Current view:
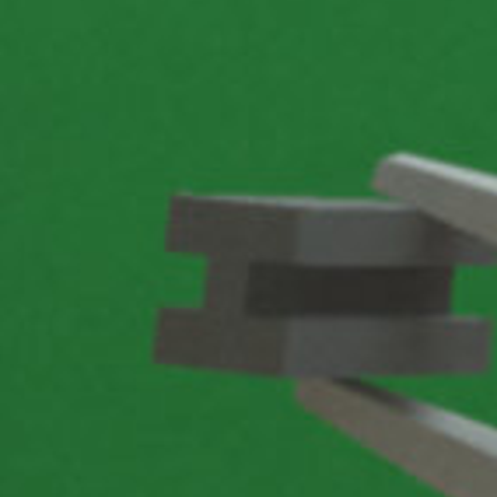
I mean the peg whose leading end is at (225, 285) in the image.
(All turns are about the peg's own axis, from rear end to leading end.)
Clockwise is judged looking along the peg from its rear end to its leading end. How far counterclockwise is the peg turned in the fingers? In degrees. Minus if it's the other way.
-19
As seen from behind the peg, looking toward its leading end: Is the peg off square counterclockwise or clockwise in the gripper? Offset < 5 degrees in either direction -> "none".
clockwise
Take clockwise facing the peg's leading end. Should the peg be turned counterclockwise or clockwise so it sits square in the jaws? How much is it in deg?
19 degrees clockwise
